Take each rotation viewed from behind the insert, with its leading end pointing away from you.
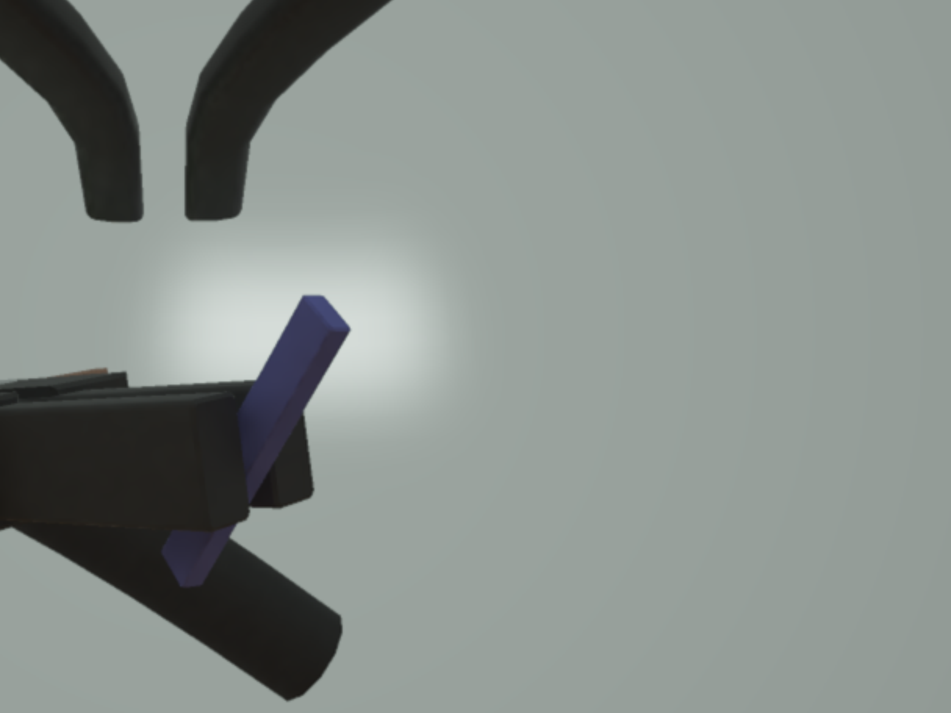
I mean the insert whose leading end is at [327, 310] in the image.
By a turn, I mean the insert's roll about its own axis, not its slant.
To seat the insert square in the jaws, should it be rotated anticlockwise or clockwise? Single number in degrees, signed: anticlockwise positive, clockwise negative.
-12
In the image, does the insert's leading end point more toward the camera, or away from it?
toward
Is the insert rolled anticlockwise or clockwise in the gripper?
anticlockwise
